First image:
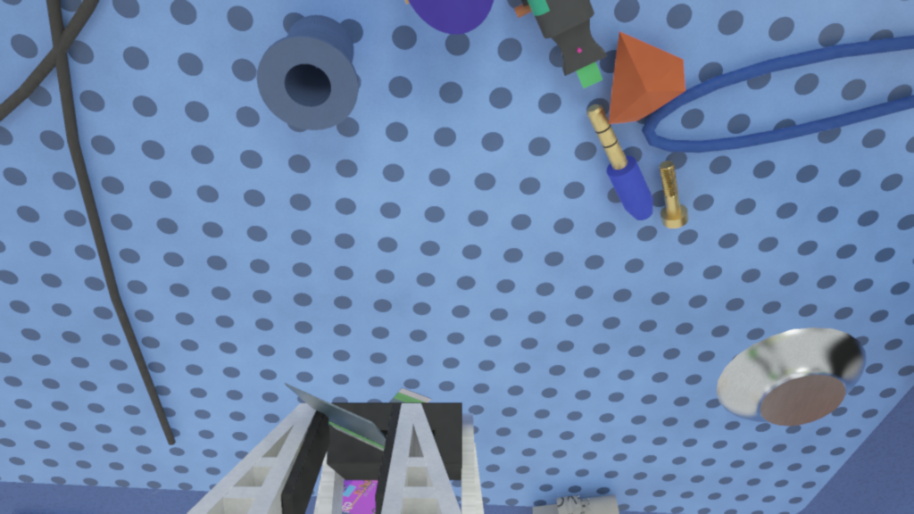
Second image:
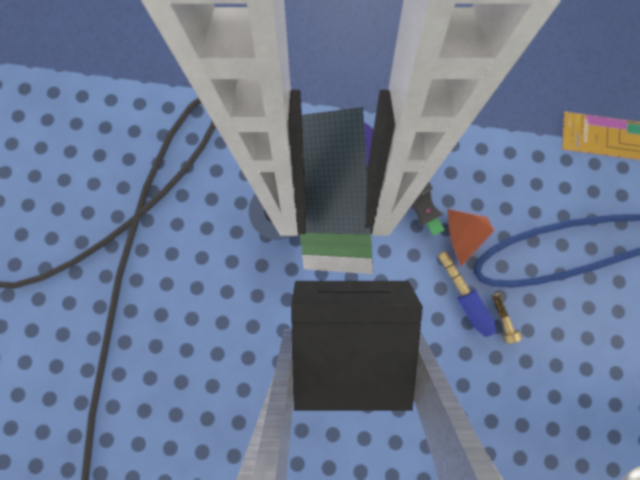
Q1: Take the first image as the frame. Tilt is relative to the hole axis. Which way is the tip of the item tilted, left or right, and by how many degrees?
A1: Right, 6 degrees
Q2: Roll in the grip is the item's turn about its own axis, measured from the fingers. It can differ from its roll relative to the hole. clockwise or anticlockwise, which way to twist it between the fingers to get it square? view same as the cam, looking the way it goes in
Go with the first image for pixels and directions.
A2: anticlockwise
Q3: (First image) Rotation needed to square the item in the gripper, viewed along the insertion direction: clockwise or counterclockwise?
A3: Counterclockwise
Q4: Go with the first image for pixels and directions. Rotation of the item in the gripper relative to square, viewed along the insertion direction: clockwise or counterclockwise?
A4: Clockwise
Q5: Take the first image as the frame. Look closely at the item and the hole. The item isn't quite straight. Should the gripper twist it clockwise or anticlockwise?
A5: anticlockwise
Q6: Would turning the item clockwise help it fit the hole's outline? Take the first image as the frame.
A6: No.
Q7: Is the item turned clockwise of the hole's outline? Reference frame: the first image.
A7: Yes.
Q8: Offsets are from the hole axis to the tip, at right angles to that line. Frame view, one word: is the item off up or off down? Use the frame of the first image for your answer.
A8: down
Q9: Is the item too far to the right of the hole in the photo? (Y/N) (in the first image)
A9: N
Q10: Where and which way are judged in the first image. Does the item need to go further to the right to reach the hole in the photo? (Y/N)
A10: Y
